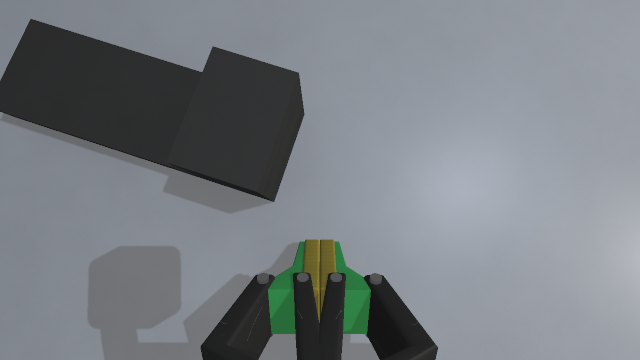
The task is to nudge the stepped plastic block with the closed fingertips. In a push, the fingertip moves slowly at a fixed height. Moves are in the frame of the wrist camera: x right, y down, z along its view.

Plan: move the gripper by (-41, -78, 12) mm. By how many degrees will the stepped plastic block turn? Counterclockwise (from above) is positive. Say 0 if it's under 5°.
21

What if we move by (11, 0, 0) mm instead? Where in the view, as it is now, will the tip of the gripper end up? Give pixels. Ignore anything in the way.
(342, 261)
